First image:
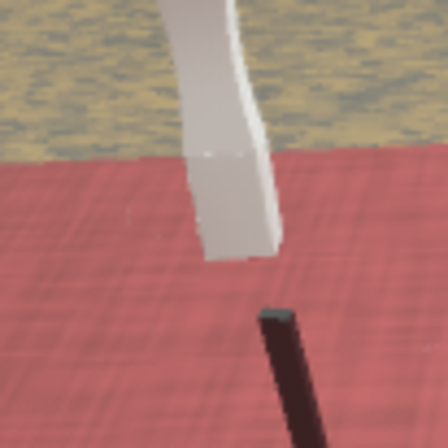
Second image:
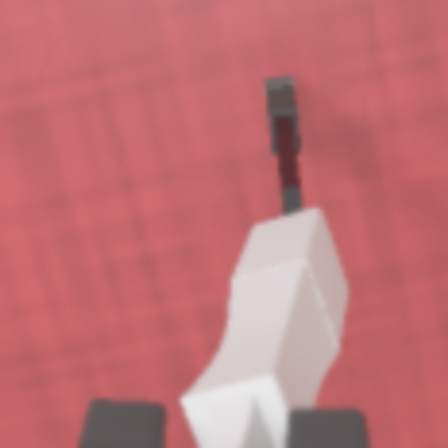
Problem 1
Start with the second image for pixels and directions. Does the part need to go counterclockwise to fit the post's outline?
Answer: No

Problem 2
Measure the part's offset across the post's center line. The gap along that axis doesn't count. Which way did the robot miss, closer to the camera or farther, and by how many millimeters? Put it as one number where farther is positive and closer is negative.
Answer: +3 mm

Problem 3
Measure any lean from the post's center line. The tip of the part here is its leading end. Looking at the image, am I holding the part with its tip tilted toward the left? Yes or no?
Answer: No

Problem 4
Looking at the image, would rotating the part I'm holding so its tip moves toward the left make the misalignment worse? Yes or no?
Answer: No

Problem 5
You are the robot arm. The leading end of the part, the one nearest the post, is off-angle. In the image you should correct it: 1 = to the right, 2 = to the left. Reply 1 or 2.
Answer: 2
